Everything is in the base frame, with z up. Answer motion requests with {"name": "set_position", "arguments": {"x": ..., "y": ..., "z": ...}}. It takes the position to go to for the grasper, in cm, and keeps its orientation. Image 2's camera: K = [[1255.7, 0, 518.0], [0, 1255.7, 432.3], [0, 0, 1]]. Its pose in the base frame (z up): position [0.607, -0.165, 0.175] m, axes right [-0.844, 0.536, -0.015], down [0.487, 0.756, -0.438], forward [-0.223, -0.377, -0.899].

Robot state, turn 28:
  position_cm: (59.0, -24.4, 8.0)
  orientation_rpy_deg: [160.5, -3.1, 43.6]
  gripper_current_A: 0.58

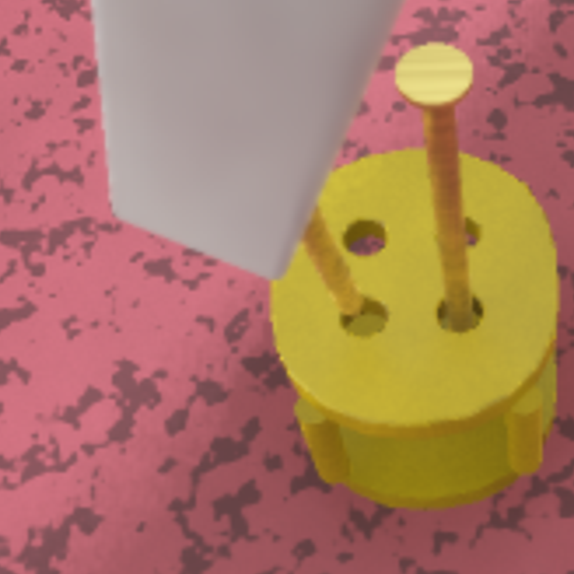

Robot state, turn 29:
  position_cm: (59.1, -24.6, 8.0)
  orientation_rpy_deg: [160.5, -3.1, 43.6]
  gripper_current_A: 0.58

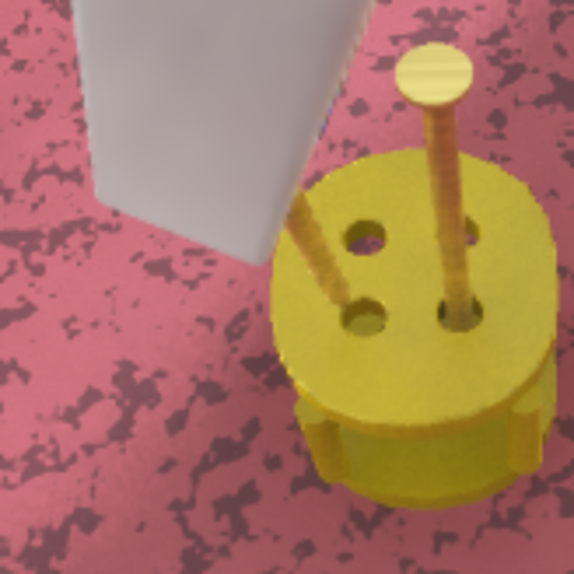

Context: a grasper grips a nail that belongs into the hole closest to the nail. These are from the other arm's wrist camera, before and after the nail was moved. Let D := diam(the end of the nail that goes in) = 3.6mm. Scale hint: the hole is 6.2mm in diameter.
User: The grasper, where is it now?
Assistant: (59.1, -24.6, 8.0)
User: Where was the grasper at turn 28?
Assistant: (59.0, -24.4, 8.0)
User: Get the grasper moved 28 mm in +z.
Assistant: {"name": "set_position", "arguments": {"x": 59.1, "y": -24.6, "z": 10.8}}
